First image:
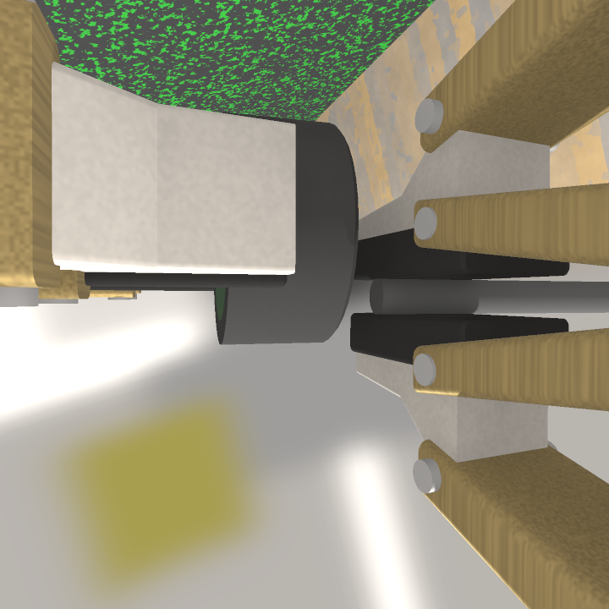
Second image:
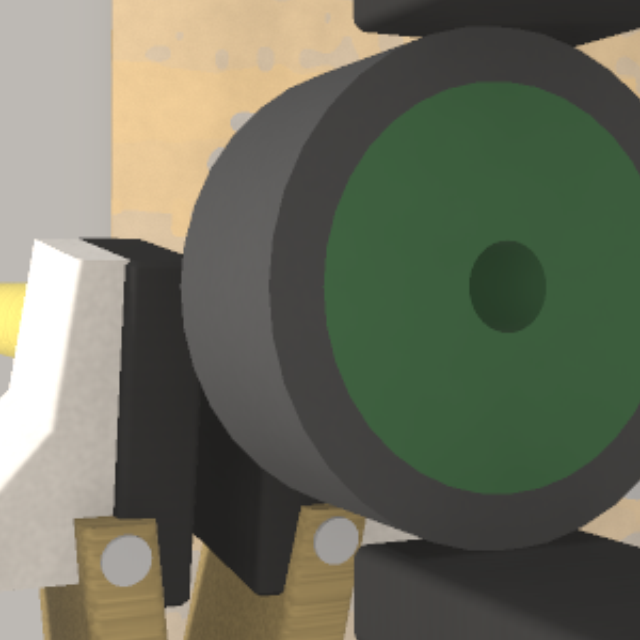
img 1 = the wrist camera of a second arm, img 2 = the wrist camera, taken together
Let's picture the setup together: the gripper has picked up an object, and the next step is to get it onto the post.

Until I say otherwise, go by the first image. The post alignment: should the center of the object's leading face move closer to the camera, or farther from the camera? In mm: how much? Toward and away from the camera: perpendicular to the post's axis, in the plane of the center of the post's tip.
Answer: closer, 6.2 mm

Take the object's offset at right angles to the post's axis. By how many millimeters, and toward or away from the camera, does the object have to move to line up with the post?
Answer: 6.2 mm toward the camera.

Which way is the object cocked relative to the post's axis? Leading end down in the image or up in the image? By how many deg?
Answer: 0 degrees
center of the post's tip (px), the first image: (376, 296)
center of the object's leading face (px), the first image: (322, 236)
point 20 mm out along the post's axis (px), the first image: (264, 296)
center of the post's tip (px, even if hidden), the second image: (234, 346)
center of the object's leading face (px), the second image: (385, 286)
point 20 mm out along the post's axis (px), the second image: (333, 358)
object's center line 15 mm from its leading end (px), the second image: (480, 286)
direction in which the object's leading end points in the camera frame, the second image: [-0.41, 0.03, 0.91]
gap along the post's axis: 8.4 mm
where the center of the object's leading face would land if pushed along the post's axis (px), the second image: (342, 286)
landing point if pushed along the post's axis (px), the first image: (365, 237)

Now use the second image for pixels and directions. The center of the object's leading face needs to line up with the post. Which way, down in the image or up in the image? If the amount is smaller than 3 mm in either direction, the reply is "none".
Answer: down

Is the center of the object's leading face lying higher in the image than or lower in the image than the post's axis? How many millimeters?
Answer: higher, 6.1 mm
